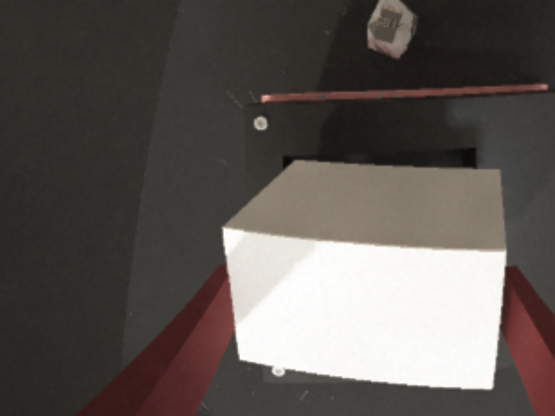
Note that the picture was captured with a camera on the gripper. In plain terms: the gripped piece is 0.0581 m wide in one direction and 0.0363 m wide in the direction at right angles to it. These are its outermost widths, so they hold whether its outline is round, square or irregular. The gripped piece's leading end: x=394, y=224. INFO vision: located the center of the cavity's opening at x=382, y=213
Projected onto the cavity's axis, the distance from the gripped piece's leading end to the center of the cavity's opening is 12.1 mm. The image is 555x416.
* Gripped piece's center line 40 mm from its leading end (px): x=366, y=296
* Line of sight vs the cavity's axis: 14°
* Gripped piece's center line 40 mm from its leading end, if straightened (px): x=410, y=268
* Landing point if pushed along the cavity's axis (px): x=391, y=214

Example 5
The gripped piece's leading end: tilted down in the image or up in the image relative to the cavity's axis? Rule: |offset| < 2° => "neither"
Up

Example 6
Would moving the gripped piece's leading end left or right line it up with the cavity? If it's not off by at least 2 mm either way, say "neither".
Left

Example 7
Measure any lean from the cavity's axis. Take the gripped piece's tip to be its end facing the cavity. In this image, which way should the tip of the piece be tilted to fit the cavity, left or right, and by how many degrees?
Left, 14 degrees

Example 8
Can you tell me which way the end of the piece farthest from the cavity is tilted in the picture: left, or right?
Left

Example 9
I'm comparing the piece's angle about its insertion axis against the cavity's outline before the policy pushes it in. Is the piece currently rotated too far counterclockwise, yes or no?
No.

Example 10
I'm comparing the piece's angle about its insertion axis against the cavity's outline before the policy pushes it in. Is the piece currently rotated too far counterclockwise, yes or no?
No.

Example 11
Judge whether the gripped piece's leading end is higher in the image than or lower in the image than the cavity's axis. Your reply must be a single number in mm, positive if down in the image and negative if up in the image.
0.5

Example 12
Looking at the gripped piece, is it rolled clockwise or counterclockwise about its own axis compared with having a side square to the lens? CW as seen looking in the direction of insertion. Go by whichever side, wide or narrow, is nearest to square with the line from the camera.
Counterclockwise
